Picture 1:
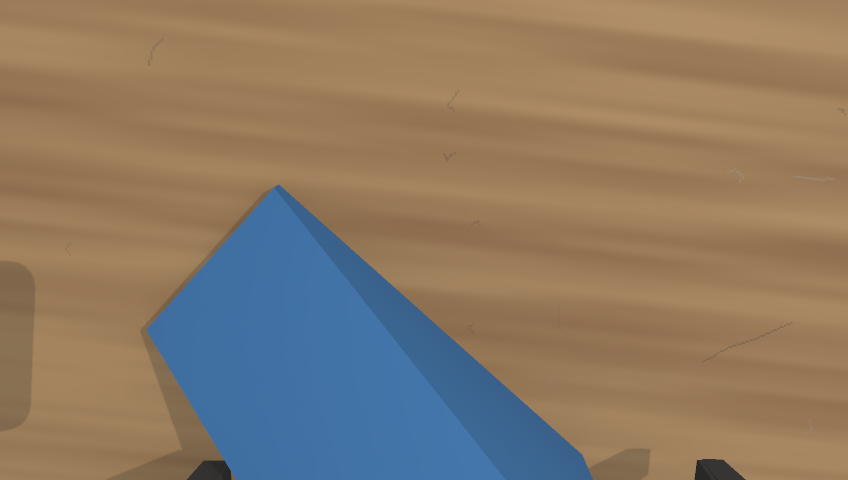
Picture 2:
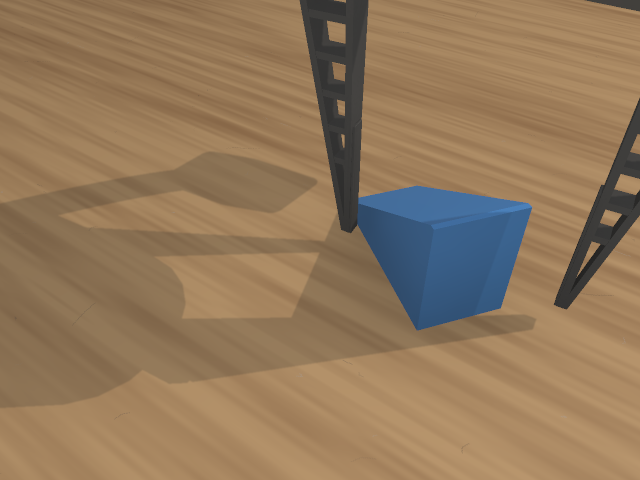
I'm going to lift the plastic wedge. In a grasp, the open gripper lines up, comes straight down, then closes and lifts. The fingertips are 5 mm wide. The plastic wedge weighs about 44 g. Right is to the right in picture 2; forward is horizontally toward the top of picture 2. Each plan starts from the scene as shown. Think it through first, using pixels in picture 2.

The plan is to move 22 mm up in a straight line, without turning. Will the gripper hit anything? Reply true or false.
Path of the gripper's tip: [448, 262] to [458, 212]
Height above the table: 9 mm to 31 mm
Nothing is in the way.
Answer: false

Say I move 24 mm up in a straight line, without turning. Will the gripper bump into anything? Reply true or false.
Path of the gripper's tip: [448, 262] to [459, 206]
Height above the table: 9 mm to 34 mm
Nothing is in the way.
Answer: false

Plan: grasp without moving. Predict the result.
Open fingertips: [354, 229] and [555, 299]
Their height above the table: 9 mm
Way in: clear.
The fingers overlap it by 34 mm from their tips.
Width at the pads: 47 mm
Once gripped, the pads press on it about 20° from head-on.
Weight: about 44 g
Center of mass: [433, 239], 9 mm horizontally from the middle of where it's gripped
The pads can hold that.
Answer: It's held firmly, and lifts cleanly.

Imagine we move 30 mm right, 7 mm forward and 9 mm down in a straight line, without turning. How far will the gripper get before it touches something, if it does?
Path of the gripper's tip: [448, 262] to [526, 265]
Height above the table: 9 mm to 0 mm
After 6 mm, a finger hits the plastic wedge at [371, 206].
Answer: About 6 mm

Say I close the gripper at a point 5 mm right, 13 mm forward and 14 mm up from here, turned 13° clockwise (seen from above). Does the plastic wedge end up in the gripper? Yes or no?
Open fingertips: [379, 164] and [562, 252]
Their height above the table: 24 mm
Way in: clear.
The fingers overlap it by 10 mm from their tips.
They meet a corner or a slope.
That's too steep for friction to hold.
Answer: No
